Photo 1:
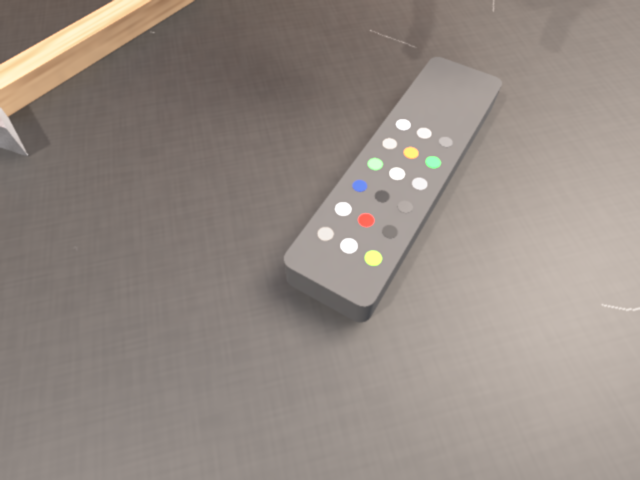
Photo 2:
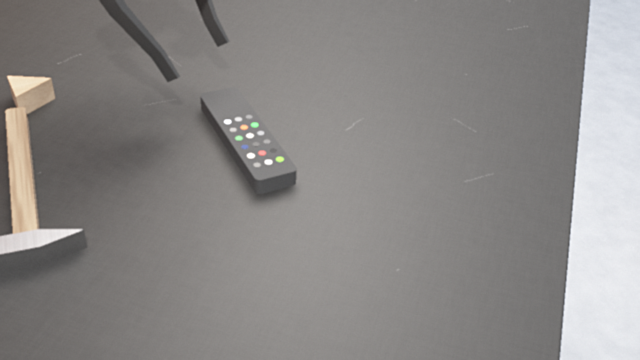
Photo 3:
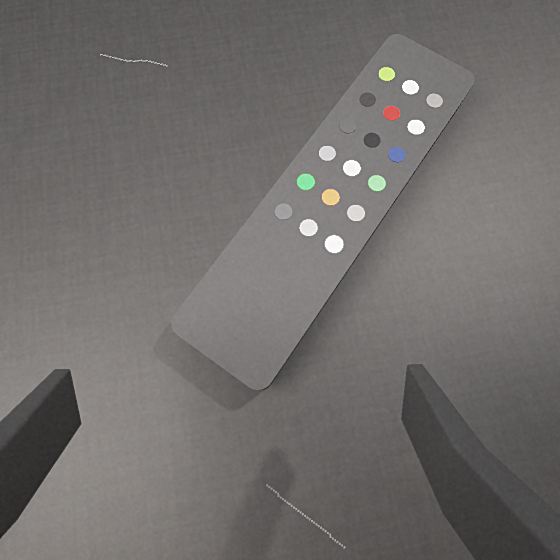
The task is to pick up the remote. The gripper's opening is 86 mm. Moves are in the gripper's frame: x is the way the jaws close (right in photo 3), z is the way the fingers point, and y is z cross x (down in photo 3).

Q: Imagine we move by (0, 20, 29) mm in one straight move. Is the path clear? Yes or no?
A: Yes

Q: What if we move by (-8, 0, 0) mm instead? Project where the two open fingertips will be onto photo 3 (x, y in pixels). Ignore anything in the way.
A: (47, 397) and (375, 393)

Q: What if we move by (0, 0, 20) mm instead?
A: (106, 357) and (384, 354)

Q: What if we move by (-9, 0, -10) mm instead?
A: (20, 422) and (378, 417)
